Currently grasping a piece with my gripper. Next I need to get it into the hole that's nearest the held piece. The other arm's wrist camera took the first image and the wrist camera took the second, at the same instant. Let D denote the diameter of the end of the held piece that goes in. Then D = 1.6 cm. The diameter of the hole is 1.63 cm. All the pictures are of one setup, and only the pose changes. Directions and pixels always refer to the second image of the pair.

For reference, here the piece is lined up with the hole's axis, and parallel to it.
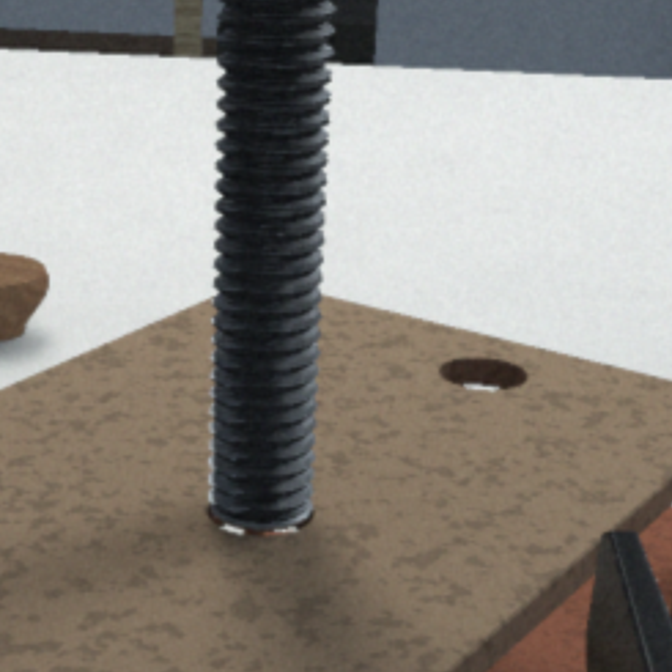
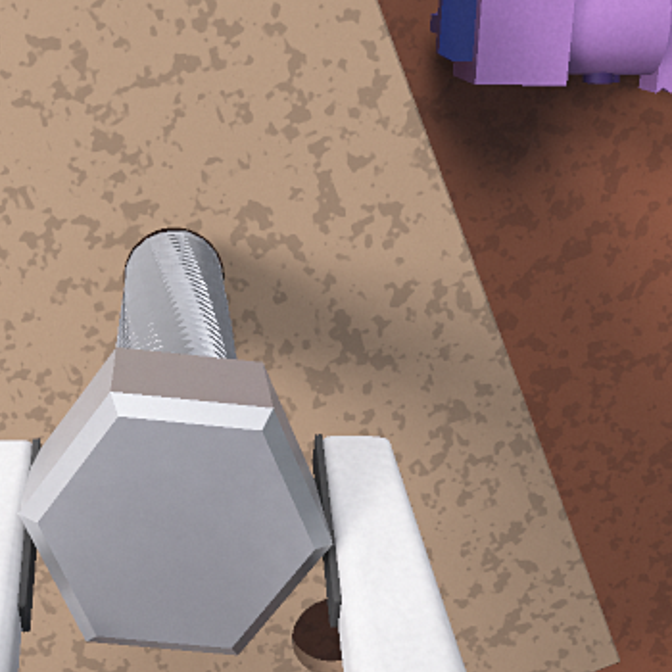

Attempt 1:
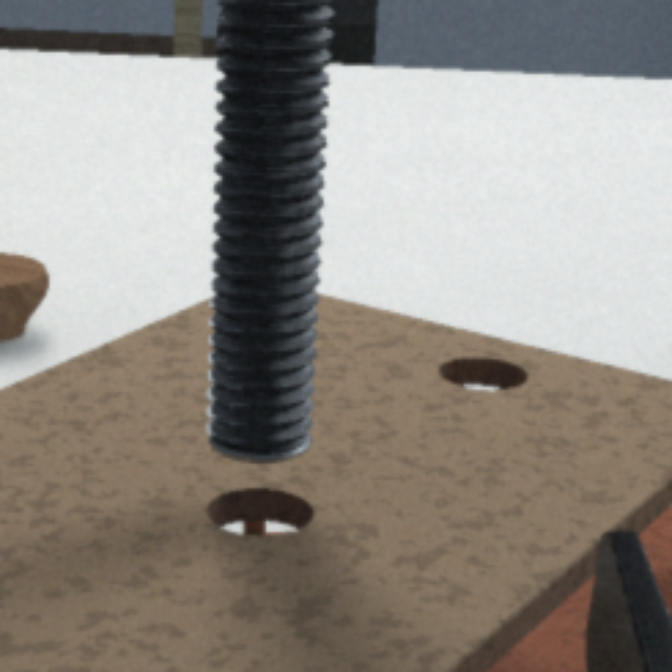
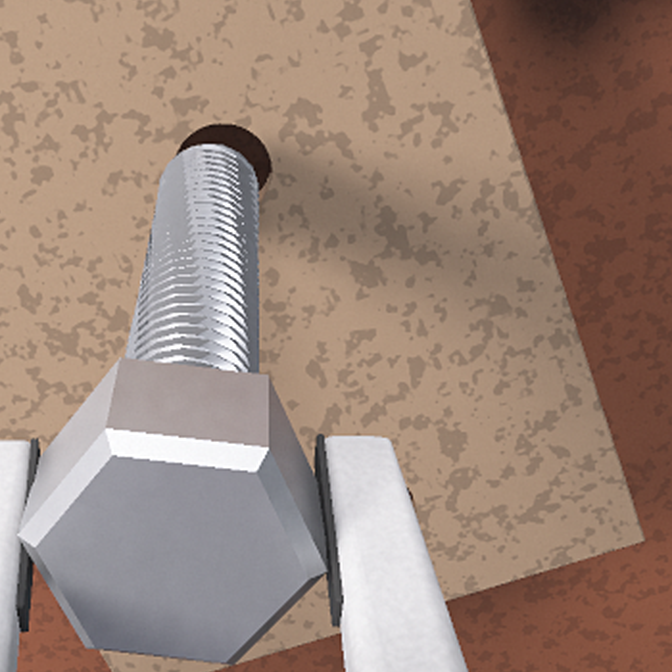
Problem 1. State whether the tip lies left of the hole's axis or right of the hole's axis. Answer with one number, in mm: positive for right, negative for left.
-1.9
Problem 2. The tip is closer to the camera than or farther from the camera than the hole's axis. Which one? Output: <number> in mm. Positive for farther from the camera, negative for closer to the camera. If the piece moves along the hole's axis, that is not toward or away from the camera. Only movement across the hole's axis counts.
-0.4
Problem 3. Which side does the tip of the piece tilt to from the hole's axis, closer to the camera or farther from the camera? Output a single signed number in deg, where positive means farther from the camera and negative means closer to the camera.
0
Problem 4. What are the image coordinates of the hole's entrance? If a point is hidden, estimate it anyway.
[222, 171]
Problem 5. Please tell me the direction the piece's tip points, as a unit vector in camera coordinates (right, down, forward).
[0.04, -0.50, 0.87]

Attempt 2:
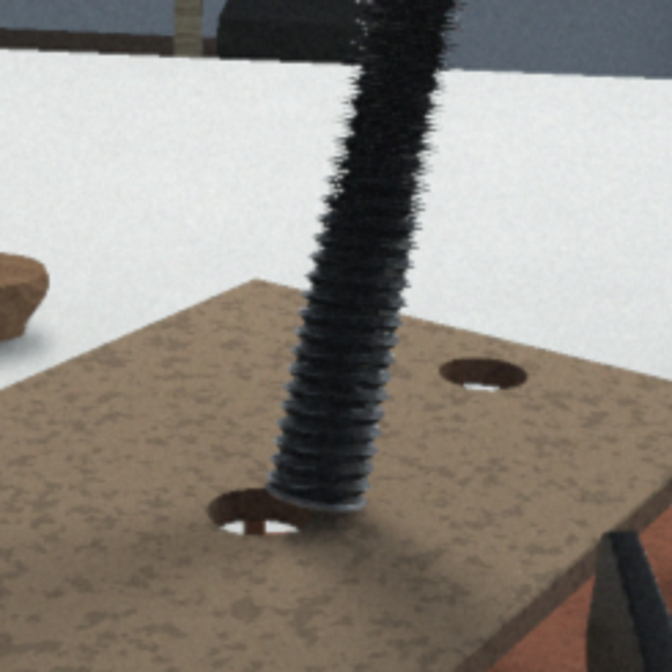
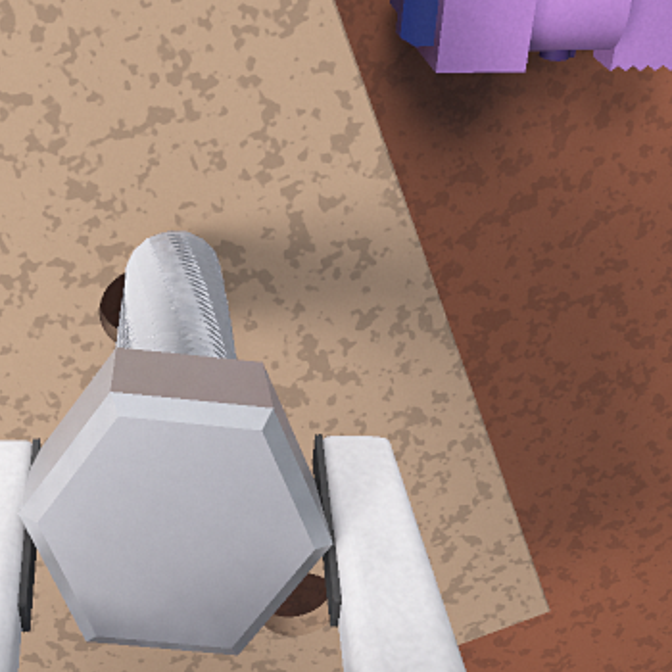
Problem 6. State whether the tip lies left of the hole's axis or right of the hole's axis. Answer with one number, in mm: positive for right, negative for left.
5.0
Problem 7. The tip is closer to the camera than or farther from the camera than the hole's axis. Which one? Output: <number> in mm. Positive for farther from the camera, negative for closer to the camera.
-6.4
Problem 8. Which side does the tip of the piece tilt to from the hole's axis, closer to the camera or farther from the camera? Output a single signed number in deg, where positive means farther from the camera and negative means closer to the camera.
14
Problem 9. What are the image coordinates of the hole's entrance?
[148, 310]
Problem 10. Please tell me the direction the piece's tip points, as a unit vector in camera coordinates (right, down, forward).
[-0.02, -0.34, 0.94]
